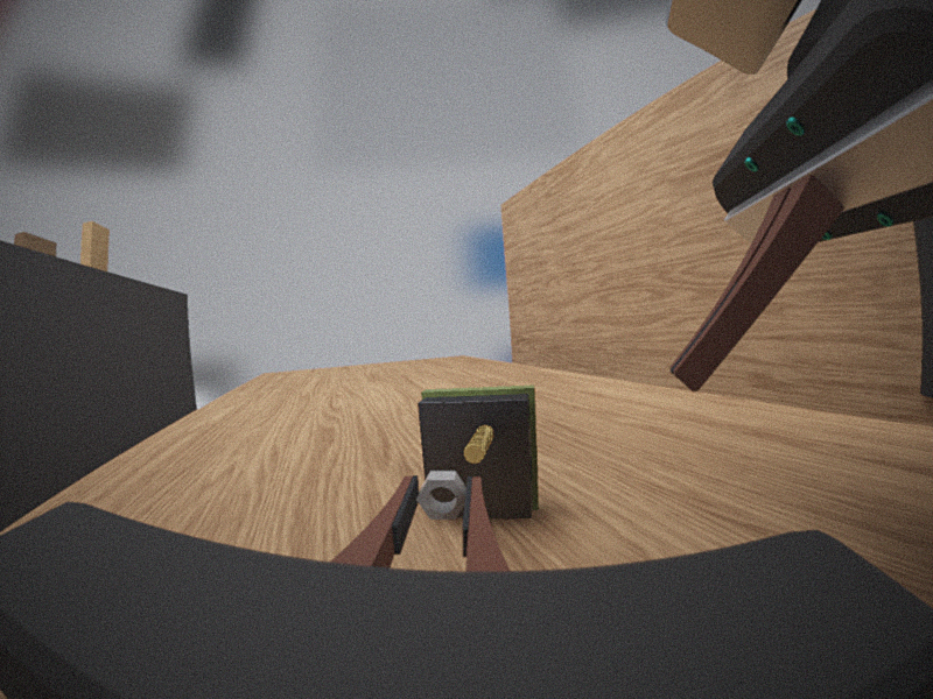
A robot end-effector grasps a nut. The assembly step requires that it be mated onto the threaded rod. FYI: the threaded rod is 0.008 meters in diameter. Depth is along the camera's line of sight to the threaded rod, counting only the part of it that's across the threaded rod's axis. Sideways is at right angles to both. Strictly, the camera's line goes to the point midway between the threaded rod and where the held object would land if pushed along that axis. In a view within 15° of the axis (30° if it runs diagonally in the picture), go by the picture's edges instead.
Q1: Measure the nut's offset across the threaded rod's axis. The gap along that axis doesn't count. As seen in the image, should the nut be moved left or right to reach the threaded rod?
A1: Right
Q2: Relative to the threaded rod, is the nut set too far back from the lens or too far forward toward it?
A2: Too far back from the lens, 1 mm.
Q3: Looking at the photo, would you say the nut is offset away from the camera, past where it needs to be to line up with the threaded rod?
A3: Yes
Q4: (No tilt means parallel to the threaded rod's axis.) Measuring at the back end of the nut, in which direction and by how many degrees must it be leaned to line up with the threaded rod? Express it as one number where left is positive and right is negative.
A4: +8°
